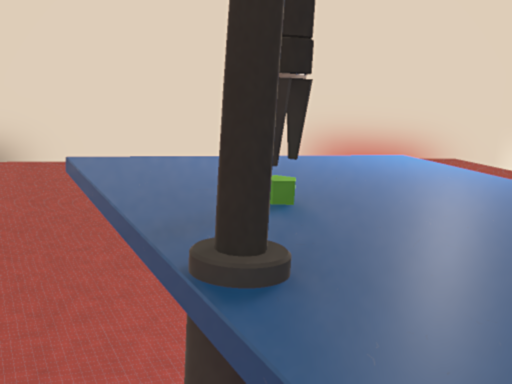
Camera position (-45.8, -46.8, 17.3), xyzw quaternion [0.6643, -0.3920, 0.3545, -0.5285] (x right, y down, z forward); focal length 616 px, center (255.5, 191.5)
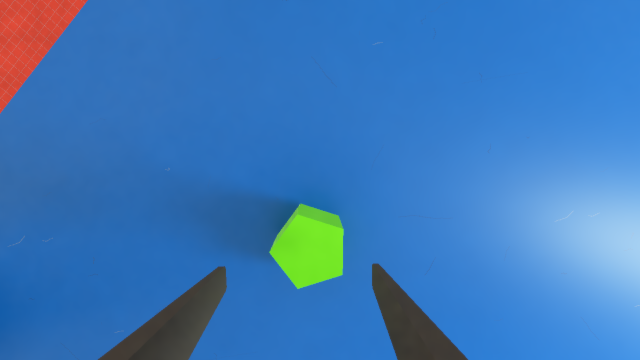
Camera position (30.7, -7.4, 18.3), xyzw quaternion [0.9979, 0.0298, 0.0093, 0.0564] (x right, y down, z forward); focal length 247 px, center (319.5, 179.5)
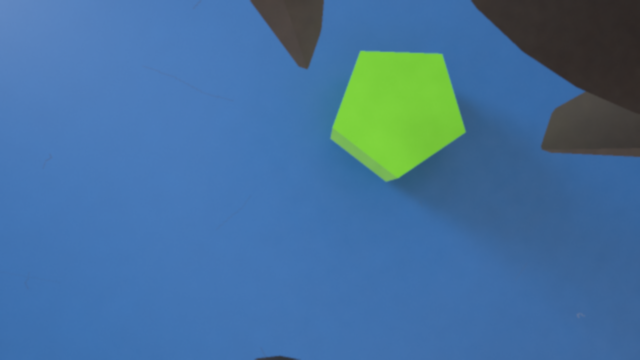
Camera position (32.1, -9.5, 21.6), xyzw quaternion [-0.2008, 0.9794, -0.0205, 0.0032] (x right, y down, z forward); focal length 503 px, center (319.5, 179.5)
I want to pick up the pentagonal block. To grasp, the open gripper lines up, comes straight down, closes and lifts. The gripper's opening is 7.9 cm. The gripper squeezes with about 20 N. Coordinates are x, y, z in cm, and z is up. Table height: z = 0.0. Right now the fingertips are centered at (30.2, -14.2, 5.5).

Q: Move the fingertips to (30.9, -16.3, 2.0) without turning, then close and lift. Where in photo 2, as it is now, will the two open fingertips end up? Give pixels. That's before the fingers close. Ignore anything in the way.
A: (254, 281) and (368, 279)

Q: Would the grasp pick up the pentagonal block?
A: No.
